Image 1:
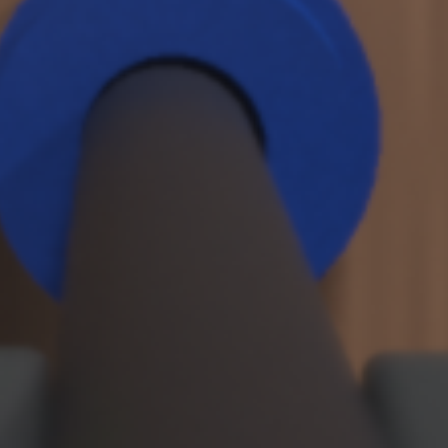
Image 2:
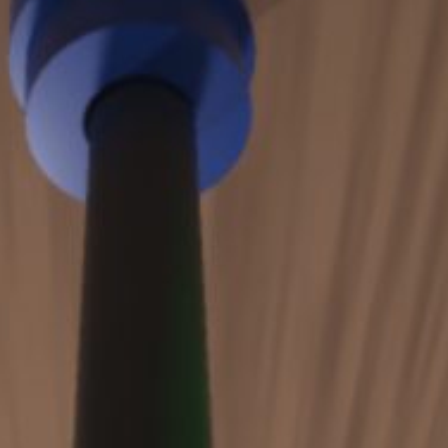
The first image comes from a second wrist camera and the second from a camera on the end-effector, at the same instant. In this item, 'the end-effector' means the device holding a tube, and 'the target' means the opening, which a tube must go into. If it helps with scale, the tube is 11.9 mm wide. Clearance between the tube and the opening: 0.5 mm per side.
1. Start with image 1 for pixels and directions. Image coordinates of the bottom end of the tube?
(167, 156)
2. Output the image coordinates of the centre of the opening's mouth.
(173, 150)
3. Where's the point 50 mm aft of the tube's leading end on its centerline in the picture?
(191, 328)
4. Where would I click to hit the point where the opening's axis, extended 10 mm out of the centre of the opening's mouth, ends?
(167, 173)
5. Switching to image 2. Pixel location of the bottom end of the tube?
(142, 130)
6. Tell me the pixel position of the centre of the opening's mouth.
(139, 123)
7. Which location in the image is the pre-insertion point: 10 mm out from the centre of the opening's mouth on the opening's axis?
(144, 176)
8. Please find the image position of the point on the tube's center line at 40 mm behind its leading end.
(142, 388)
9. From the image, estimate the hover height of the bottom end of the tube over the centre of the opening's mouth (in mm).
1.6 mm
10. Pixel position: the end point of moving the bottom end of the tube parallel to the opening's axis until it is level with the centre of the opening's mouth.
(142, 122)
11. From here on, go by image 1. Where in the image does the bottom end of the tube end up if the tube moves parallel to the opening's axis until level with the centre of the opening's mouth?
(168, 152)
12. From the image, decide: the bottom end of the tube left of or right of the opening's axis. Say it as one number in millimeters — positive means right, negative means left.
-0.3
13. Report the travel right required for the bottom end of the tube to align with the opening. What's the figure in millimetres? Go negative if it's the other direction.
0.3
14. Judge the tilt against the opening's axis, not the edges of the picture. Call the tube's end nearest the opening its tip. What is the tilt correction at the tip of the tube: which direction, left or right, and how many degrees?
Right, 4°
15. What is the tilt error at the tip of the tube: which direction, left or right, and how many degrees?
Left, 4°
